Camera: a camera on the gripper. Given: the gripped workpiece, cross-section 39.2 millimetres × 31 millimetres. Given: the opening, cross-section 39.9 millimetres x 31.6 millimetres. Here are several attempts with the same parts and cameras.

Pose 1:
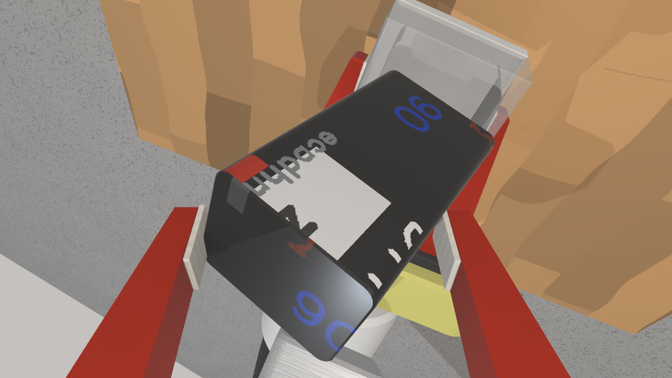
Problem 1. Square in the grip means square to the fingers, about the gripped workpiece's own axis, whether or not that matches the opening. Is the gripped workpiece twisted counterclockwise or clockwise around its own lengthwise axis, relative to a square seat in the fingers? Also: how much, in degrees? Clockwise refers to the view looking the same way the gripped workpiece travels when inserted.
clockwise, 21°
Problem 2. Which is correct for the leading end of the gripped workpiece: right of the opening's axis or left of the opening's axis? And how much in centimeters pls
left, 0.1 cm
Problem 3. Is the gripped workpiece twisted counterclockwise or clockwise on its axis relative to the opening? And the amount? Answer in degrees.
clockwise, 2°
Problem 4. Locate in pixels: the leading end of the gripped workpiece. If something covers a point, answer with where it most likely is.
(419, 139)
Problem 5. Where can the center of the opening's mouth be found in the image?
(428, 105)
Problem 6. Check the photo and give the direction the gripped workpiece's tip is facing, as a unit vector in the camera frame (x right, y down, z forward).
[0.54, -0.47, 0.69]

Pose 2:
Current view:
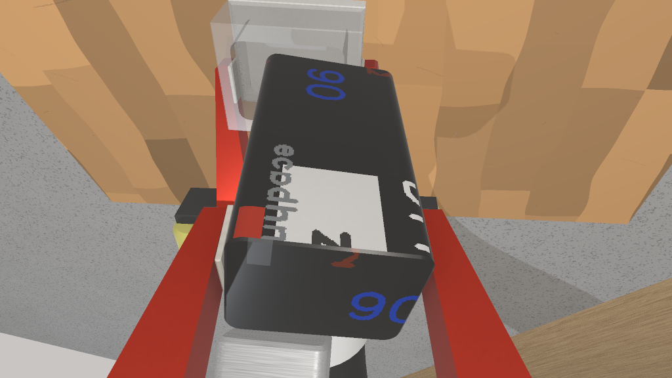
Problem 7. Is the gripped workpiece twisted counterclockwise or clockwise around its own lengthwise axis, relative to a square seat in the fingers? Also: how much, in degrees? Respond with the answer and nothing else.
clockwise, 8°
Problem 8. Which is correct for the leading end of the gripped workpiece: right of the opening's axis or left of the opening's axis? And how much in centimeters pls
right, 1.4 cm
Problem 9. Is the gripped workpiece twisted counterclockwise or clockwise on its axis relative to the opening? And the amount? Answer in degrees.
clockwise, 8°
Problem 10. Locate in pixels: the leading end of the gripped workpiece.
(324, 105)
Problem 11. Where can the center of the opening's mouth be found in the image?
(288, 86)
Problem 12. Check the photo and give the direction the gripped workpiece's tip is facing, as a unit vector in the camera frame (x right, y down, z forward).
[-0.01, -0.69, 0.73]

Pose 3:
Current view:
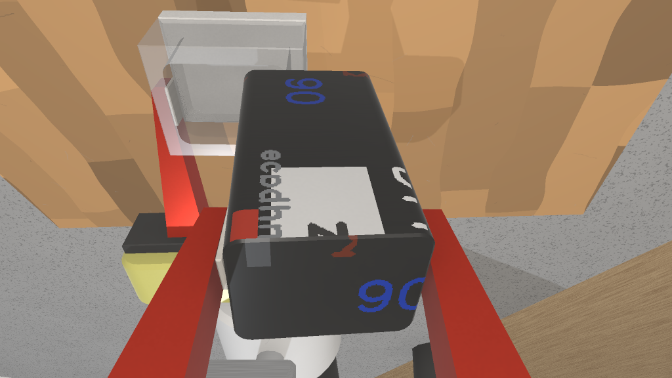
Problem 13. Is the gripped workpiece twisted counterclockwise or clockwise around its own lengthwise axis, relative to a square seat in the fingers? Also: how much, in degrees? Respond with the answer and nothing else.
clockwise, 2°
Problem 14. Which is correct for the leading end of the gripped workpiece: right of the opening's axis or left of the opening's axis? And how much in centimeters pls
right, 2.6 cm
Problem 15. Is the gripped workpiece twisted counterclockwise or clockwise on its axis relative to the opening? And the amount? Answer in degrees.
clockwise, 2°
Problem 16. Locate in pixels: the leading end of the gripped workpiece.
(307, 114)
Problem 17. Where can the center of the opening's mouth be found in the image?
(230, 107)
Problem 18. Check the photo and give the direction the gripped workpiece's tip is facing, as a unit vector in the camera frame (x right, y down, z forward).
[-0.10, -0.64, 0.76]

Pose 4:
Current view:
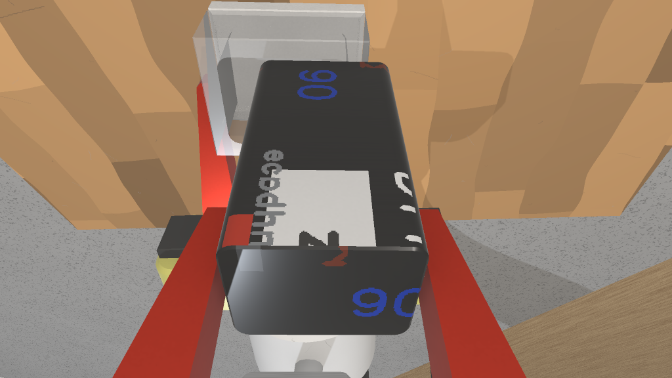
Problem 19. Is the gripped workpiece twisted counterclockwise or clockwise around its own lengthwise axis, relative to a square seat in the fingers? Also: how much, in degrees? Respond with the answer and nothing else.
0°
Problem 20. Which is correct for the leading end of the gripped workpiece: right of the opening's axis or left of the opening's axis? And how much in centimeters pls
right, 1.3 cm
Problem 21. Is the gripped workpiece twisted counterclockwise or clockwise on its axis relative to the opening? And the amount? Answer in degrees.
0°
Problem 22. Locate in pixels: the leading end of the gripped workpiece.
(324, 105)
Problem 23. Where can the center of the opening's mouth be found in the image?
(285, 104)
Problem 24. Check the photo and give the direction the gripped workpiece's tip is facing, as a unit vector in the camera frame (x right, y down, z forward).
[-0.01, -0.69, 0.73]

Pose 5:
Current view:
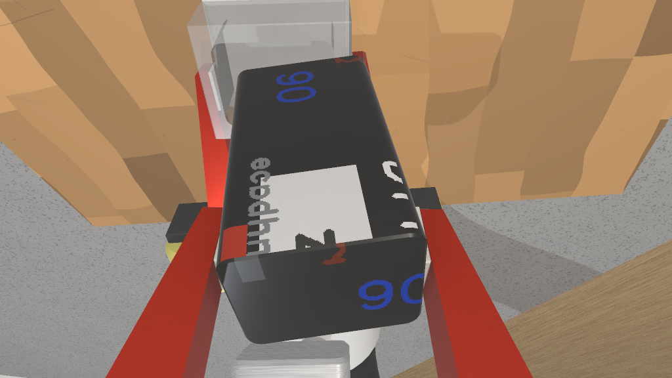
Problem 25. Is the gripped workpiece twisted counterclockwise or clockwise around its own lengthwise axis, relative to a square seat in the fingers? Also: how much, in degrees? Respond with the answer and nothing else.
counterclockwise, 6°
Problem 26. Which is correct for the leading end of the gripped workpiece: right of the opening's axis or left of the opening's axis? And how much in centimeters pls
right, 1.1 cm
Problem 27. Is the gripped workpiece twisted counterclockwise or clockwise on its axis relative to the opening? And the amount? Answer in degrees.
counterclockwise, 4°
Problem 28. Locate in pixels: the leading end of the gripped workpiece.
(306, 106)
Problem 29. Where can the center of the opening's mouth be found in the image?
(276, 86)
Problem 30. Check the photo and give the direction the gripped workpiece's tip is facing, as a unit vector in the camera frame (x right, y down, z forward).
[-0.11, -0.68, 0.72]

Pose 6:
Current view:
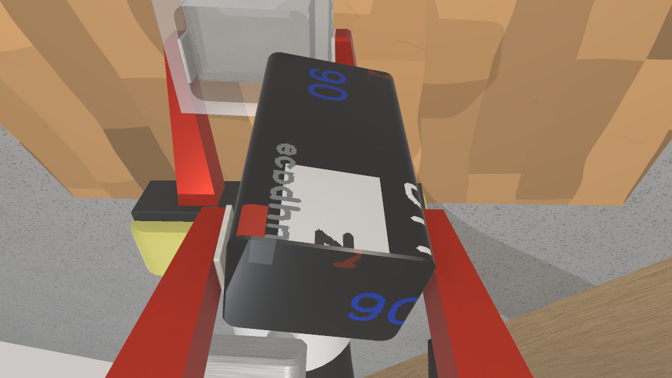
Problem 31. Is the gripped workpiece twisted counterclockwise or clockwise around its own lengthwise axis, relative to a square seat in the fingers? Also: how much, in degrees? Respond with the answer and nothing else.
clockwise, 10°
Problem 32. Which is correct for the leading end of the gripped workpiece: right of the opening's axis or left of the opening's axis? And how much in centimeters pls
right, 2.7 cm
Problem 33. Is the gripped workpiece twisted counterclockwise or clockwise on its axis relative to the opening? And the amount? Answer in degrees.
clockwise, 10°
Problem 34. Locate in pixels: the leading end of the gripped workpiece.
(324, 105)
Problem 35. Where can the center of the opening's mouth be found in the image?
(246, 59)
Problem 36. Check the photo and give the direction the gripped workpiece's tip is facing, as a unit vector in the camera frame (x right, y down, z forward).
[-0.01, -0.69, 0.73]

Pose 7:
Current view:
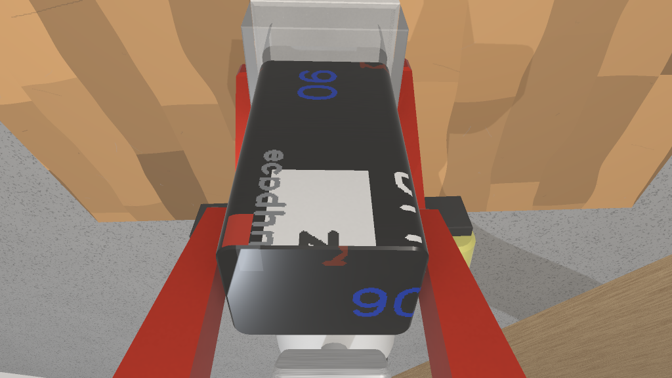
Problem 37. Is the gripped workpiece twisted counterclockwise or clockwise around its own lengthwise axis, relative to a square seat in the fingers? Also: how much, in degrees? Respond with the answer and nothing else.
0°
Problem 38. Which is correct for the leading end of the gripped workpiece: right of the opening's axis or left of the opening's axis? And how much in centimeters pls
0.0 cm
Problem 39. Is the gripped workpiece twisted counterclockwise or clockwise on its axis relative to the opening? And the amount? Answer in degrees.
0°
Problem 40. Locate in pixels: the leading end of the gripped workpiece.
(324, 105)
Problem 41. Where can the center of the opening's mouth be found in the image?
(324, 91)
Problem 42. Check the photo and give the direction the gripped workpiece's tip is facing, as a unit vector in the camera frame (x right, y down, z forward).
[-0.01, -0.69, 0.73]

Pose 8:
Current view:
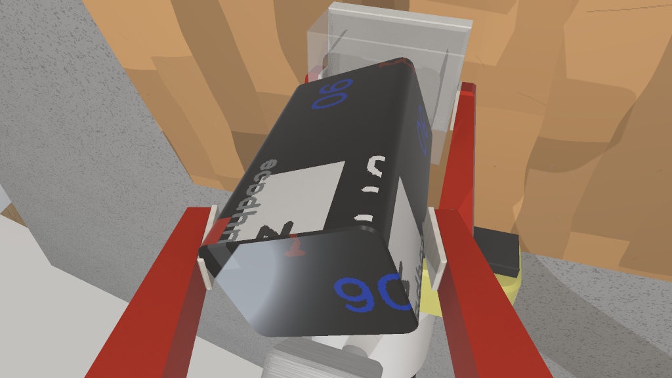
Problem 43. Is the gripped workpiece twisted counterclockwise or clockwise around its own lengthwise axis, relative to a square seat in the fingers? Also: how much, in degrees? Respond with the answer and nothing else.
counterclockwise, 22°
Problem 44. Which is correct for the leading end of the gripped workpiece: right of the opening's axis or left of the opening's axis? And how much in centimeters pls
left, 0.2 cm
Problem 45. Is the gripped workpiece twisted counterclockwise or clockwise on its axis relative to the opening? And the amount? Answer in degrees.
counterclockwise, 23°
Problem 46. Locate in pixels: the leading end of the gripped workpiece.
(363, 114)
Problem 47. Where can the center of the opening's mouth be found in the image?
(376, 102)
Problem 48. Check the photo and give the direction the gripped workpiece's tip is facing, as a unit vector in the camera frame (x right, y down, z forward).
[0.21, -0.63, 0.74]
